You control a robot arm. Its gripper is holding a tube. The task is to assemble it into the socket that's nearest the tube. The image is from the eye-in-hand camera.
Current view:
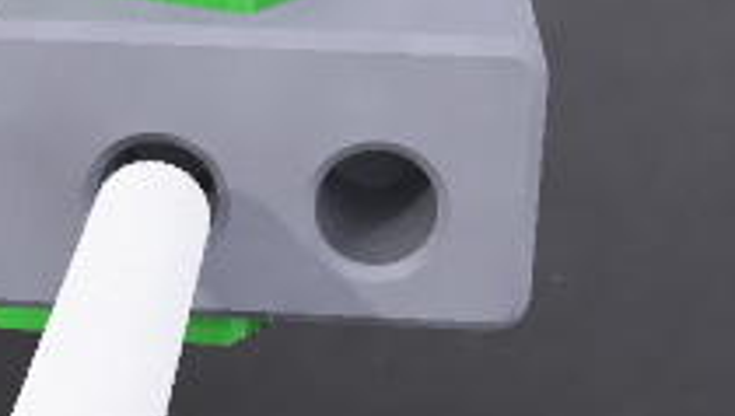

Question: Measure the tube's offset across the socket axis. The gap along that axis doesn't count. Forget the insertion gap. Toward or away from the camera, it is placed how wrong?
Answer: Too much toward the camera
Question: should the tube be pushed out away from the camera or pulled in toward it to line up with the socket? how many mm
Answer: pushed out away from the camera, 2.7 mm
